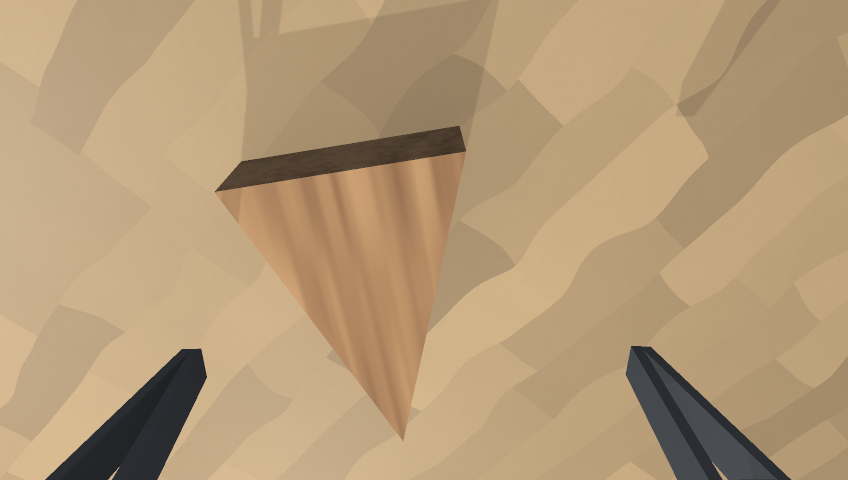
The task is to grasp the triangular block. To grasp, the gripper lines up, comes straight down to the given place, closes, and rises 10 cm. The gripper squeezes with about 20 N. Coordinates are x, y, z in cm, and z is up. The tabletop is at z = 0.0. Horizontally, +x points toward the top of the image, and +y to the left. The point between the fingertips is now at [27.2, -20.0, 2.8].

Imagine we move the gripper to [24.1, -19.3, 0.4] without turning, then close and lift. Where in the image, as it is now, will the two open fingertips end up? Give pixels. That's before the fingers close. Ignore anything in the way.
[233, 410] and [544, 407]

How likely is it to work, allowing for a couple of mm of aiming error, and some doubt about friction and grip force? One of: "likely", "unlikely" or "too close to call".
too close to call

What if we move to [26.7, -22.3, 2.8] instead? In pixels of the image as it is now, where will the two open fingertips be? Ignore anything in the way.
[345, 387] and [757, 384]

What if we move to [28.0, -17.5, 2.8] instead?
[41, 328] and [483, 325]

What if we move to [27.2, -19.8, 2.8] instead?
[198, 363] and [622, 361]
